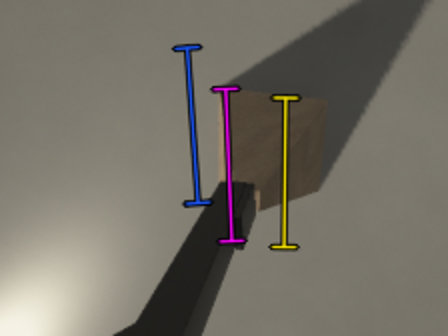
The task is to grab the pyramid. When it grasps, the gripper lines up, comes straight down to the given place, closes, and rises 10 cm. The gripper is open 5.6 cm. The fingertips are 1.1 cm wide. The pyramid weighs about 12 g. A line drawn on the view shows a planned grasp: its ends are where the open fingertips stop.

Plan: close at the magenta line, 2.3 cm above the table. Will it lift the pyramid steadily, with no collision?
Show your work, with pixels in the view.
Open fingertips: [231, 241] and [225, 89]
Way in: clear.
The fingers overlap it by 1.1 cm from their tips.
Width at the pads: 1.6 cm
Once gripped, the pads press on it about 25° from head-on.
Weight: about 12 g
Center of mass: [264, 156], 0.6 cm horizontally from the middle of where it's gripped
The pads can hold that.
Answer: Yes
